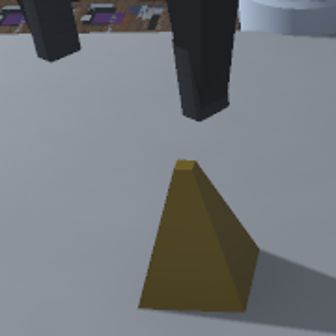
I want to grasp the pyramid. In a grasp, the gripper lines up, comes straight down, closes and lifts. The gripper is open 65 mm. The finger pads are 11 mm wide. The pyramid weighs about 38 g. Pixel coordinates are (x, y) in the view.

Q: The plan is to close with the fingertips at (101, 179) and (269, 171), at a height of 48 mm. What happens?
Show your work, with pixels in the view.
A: Way in: clear.
The fingers overlap it by 6 mm from their tips.
Width at the pads: 11 mm
Once gripped, the pads press on it about 20° from head-on.
Weight: about 38 g
Center of mass: (196, 247), 1 mm horizontally from the middle of where it's gripped
The pads can hold that.
Answer: It's held firmly, and lifts cleanly.
